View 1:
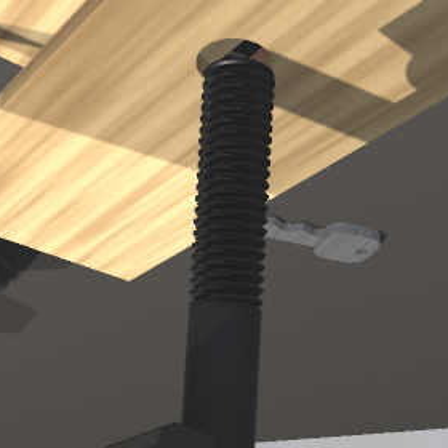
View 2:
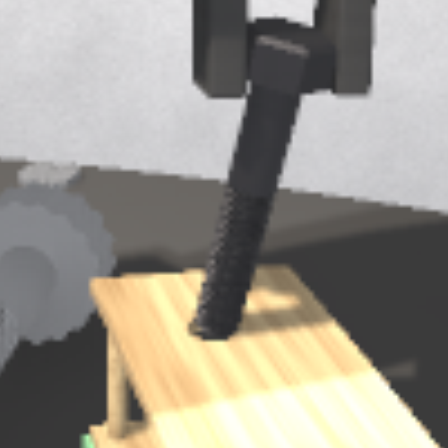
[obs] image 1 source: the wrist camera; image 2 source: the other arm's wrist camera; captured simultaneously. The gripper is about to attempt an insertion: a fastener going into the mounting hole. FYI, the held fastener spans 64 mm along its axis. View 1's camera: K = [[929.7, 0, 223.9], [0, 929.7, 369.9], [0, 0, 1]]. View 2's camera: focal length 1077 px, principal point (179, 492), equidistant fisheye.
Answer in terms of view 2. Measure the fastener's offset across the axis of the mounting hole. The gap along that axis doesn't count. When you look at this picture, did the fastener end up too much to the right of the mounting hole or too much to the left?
right
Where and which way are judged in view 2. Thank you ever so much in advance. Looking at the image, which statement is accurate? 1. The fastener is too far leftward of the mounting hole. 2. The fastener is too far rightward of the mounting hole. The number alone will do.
2
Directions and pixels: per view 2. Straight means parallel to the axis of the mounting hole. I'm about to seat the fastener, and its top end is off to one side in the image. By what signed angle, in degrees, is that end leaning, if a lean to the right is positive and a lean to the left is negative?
9°
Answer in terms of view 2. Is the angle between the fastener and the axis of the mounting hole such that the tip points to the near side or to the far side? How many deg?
7 deg to the far side
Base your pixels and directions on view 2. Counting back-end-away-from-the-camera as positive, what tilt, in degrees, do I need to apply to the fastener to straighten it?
7 degrees
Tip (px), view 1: (239, 73)
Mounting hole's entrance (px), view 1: (234, 64)
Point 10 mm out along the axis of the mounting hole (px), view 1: (232, 127)
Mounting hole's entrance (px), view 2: (212, 329)
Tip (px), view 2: (216, 324)
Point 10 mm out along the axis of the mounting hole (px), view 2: (215, 285)
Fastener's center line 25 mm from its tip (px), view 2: (243, 220)
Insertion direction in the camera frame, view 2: [-0.04, 0.81, 0.58]
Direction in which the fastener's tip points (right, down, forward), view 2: [-0.19, 0.71, 0.67]
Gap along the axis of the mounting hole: 1.0 mm
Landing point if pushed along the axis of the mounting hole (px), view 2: (216, 328)
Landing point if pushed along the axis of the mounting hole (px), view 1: (239, 66)
